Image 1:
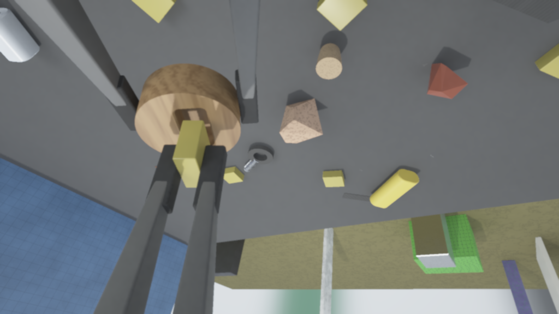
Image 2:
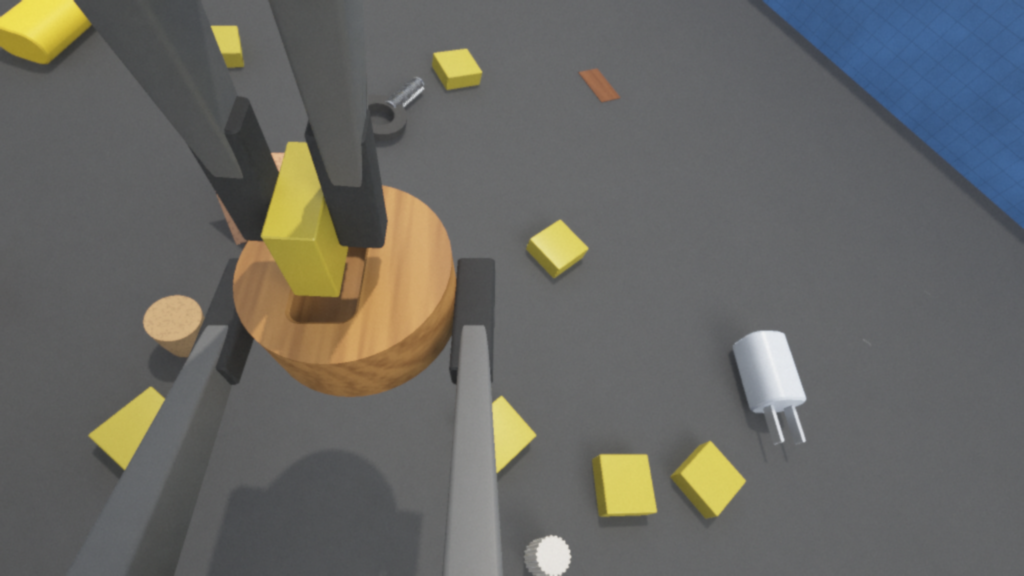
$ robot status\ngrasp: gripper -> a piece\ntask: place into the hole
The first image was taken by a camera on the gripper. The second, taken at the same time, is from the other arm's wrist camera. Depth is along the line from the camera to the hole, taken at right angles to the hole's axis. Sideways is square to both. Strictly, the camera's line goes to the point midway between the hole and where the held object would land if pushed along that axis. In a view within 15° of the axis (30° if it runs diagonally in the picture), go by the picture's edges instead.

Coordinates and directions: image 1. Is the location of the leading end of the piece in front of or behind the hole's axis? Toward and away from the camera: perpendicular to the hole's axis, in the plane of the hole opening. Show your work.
Image 1: leading end at (198, 136), hole at (195, 130)
Image 2: leading end at (326, 251), hole at (331, 266)
Let g be the gap along the axis, d the offset away from image 1's camera, and s the offset to the right in image 1
s ≈ 1.5 mm
In image 1 it looks 3.4 mm out along the axis: 0.76 g + 0.65 d = 3.4
In image 2 it looks 0.6 mm across the axis (right is positive): 0.73 d - 0.68 s = 0.6
Solving: g = 2.6 mm, d = 2.2 mm
Final answer: behind
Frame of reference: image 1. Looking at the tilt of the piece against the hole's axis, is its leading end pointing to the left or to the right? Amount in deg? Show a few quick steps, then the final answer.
Leading end at (198, 136)
20 mm back along its center line: (191, 167)
If it were straight, that would be at (196, 168)
The difference has a component of 4.3 px to the left
At about 2.15 px/mm, that's 4.3 / 2.15 = 2.0 mm
Its tail end leans asin(2.0 / 20) = 6° that way, so its leading end points to the right
Final answer: 6 deg right
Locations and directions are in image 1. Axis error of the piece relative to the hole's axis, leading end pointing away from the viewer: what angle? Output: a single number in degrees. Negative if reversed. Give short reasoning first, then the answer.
If it were straight, the piece would be seen about 51° from end-on
It's seen about 51° from end-on
Its tail end leans 51 - 51 = 0°
Final answer: 0
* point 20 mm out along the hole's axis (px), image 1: (193, 161)
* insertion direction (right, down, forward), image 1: [-0.10, -0.82, 0.57]
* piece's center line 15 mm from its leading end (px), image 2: (311, 213)
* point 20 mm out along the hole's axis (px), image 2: (303, 213)
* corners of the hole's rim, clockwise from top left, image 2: (311, 217), (371, 217), (352, 320), (285, 320)
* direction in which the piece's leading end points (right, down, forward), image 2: [-0.09, 0.48, 0.87]
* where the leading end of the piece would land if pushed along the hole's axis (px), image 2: (329, 257)
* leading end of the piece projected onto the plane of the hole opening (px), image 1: (198, 133)
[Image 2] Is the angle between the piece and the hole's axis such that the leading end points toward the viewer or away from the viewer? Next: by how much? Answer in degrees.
5 deg away
